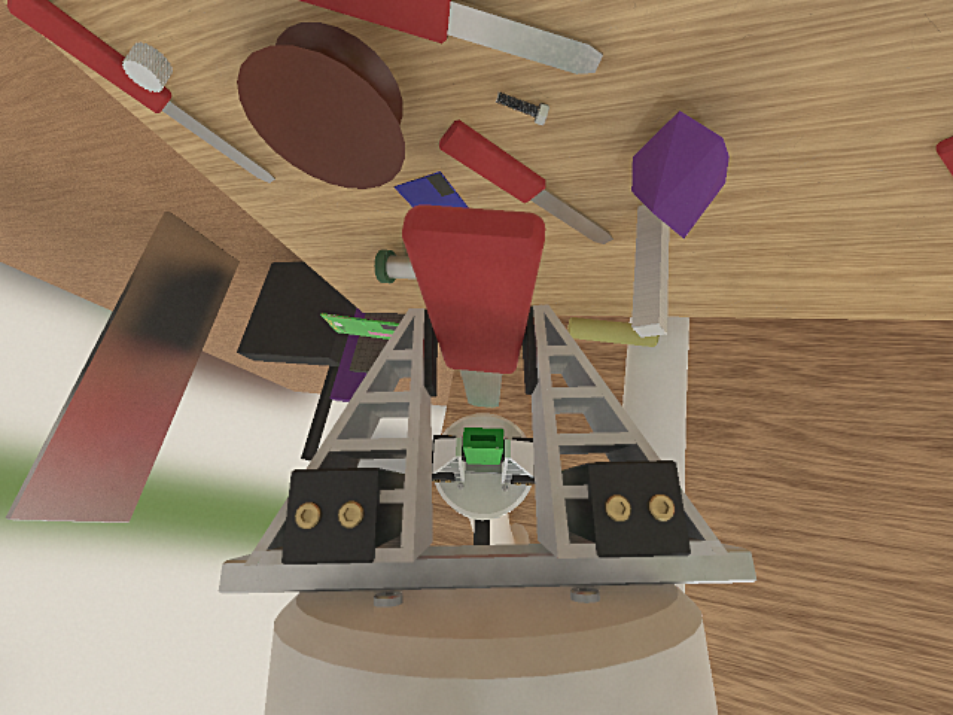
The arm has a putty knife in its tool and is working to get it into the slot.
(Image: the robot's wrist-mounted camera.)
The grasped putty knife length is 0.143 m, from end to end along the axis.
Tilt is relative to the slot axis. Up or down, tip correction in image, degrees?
Down 5.0°
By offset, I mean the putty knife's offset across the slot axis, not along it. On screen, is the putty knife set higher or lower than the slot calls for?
higher
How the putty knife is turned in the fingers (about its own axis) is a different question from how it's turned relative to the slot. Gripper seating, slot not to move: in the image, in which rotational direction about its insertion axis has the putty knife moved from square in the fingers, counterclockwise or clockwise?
Clockwise
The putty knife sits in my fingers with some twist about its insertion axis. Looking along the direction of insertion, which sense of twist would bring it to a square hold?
Counterclockwise
